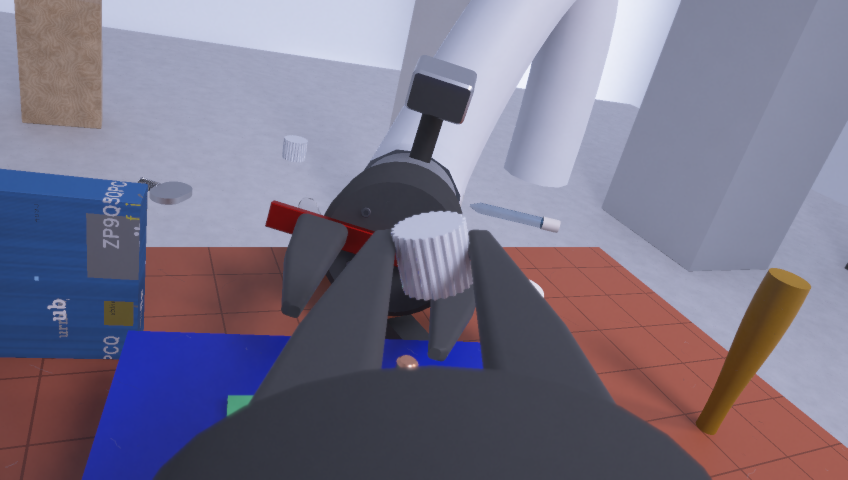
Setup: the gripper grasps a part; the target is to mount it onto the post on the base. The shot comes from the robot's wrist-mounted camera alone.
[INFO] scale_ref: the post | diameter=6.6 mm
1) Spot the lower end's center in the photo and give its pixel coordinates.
(438, 282)
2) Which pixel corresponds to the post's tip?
(408, 360)
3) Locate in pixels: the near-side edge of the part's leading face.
(434, 298)
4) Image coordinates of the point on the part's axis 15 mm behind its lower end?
(429, 233)
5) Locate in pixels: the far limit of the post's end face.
(409, 355)
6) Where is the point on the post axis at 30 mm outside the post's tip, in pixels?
(430, 274)
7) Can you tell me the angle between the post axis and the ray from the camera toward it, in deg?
53°
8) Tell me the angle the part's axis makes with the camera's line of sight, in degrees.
64°
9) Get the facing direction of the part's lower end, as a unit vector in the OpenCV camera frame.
[0.16, 0.92, 0.36]
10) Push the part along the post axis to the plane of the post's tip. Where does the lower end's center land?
(416, 362)
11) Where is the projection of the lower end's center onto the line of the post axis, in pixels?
(429, 280)
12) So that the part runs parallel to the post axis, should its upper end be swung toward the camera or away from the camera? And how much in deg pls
Toward, 1°
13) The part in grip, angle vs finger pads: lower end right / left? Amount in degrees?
Right, 9°
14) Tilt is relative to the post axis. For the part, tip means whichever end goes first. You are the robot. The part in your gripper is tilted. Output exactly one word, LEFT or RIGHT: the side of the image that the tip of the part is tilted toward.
RIGHT
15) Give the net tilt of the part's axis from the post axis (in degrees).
23°
